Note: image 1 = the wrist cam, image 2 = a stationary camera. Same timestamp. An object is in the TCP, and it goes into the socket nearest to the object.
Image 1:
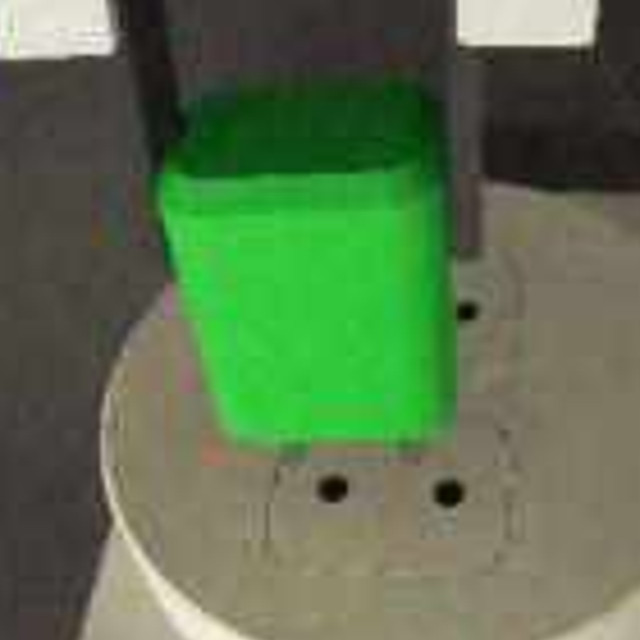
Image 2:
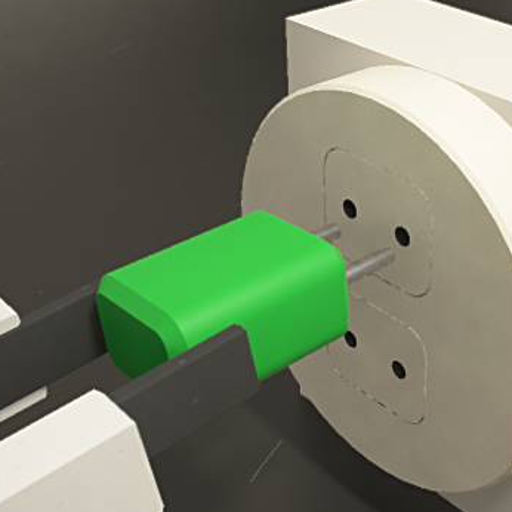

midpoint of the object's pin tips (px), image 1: (354,458)
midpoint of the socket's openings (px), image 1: (390,491)
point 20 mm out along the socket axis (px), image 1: (377,414)
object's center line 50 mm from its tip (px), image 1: (312,208)
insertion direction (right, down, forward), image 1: [0.05, 0.69, 0.72]
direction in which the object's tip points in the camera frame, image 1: [0.04, 0.71, 0.71]
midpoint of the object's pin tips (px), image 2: (362,241)
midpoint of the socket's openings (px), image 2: (375,222)
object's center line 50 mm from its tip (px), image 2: (186,326)
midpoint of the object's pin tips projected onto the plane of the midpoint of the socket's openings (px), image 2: (389,229)
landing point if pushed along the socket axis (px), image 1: (361,489)
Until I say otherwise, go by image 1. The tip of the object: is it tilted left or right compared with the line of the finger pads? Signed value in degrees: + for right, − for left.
2.1
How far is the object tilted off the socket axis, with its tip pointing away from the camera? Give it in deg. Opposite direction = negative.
-1.3
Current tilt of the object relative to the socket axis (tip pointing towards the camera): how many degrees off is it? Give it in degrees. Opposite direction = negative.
1.3
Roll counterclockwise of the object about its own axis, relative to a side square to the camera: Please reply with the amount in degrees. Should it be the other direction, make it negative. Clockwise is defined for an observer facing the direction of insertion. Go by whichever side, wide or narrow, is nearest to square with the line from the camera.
-11.2
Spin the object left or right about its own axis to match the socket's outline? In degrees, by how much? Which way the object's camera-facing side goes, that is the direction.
left, 4.2°
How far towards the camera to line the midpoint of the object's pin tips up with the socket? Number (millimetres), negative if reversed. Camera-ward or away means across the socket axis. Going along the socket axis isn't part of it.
1.3
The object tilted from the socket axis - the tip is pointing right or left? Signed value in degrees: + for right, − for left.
-1.0
